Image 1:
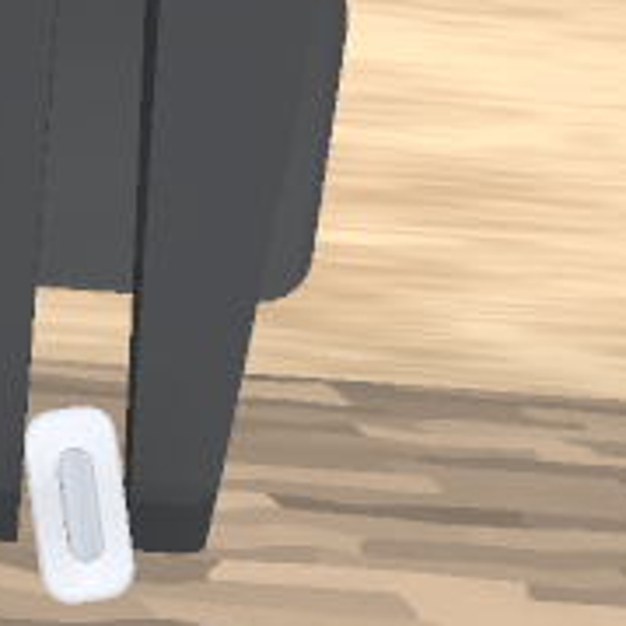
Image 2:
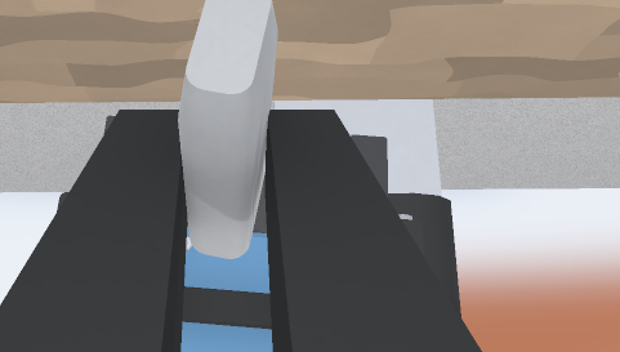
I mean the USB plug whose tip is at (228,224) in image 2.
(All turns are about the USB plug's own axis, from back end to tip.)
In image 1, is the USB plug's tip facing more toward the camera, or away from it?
toward
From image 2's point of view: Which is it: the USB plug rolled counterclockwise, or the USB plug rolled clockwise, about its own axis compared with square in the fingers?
clockwise
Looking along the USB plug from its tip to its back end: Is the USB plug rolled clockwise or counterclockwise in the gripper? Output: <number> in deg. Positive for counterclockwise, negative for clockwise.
12
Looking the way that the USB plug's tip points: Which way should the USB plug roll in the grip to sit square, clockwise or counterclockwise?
counterclockwise
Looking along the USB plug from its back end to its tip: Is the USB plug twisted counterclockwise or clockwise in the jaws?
clockwise
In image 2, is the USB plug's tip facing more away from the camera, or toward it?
away
